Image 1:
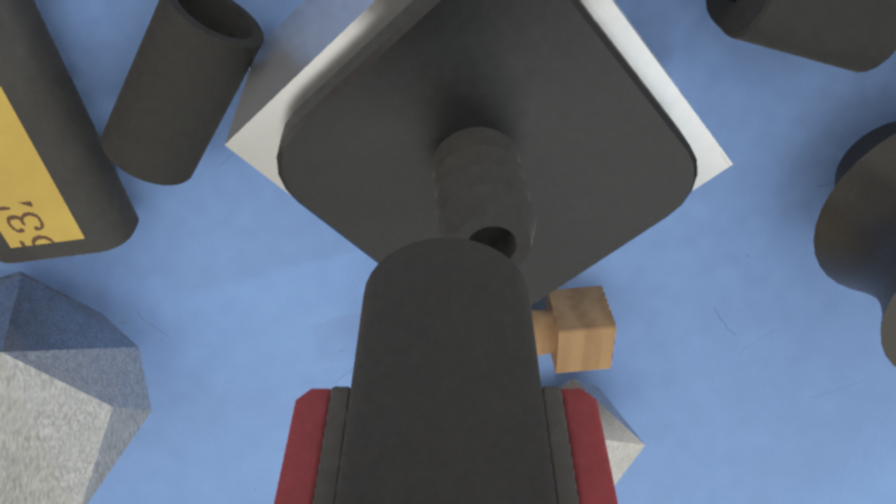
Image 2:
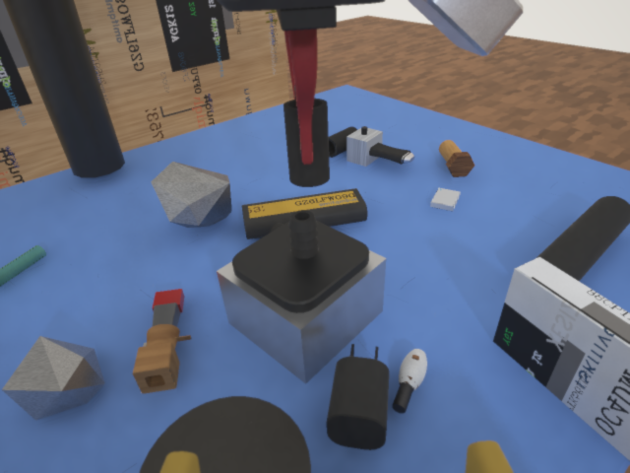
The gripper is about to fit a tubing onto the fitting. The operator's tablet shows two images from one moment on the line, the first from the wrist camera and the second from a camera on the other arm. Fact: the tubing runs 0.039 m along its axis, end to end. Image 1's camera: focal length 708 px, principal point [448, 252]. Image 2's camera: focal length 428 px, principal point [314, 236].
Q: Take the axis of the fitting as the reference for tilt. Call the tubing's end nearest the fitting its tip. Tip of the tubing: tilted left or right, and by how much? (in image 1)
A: Right by 4°

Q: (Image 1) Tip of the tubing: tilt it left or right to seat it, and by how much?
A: Left by 4°

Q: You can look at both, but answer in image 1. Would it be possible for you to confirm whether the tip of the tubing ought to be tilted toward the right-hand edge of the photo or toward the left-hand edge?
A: It ought to be tilted toward the left-hand edge.

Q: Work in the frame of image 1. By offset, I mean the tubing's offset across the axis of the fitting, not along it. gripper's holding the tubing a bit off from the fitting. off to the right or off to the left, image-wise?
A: to the left

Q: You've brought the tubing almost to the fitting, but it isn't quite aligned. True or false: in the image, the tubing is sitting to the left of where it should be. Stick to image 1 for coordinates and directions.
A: True

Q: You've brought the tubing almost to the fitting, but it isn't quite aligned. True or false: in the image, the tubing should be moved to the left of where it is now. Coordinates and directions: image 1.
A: False

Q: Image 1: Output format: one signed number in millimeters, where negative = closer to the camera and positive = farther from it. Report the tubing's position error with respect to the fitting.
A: -7

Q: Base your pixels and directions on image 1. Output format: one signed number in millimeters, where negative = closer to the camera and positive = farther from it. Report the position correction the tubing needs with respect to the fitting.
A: 7

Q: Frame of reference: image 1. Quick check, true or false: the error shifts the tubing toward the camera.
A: True
